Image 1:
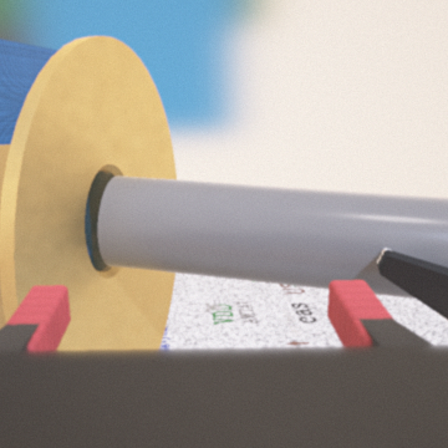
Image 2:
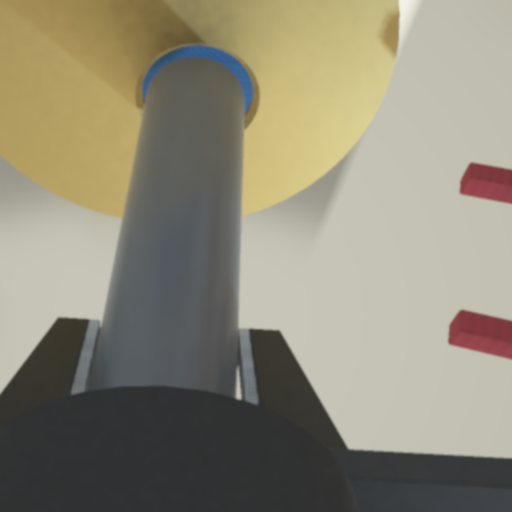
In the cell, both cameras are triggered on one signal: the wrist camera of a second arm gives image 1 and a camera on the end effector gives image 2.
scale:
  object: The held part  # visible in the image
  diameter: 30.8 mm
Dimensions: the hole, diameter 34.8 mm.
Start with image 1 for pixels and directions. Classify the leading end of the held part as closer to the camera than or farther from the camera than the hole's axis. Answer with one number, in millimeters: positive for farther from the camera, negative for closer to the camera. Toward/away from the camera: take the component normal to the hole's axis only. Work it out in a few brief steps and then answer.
Image 1: leading end at (115, 221), hole at (111, 221)
Image 2: leading end at (195, 103), hole at (197, 100)
Let g be the gap along the axis, d the offset away from image 1's camera, and s the offset downward in image 1
s ≈ -0.1 mm
In image 1 it looks 1.5 mm out along the axis: 0.91 g + 0.41 d = 1.5
In image 2 it looks -0.6 mm across the axis (right is positive): -0.97 d + 0.25 s = -0.6
Solving: g = 1.4 mm, d = 0.6 mm
=> 0.6

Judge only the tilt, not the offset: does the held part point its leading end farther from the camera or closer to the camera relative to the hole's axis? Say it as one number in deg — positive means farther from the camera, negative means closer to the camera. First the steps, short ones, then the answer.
If it were straight, the held part would be seen about 66° from end-on
It's seen about 69° from end-on
Its tail end leans 69 - 66 = 3° farther from the camera, so its leading end points closer to the camera
=> -3

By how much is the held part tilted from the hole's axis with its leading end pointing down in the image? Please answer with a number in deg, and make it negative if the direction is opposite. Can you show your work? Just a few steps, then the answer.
Leading end at (115, 221)
50 mm back along its center line: (263, 233)
If it were straight, that would be at (262, 224)
The difference has a component of 9.2 px down in the image
At about 3.16 px/mm, that's 9.2 / 3.16 = 2.9 mm
Its tail end leans asin(2.9 / 50) = 3° that way, so its leading end points up in the image
=> -3
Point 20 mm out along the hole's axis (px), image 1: (166, 222)
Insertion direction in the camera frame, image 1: [-0.96, -0.02, 0.28]
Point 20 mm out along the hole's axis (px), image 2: (195, 146)
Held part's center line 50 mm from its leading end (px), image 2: (182, 219)
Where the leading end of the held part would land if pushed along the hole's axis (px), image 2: (195, 100)
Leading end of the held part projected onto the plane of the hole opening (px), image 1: (111, 220)

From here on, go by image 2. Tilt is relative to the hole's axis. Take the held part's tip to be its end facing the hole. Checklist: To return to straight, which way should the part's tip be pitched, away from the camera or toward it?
The tip should be pitched 4° toward the camera.

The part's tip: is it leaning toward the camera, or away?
away
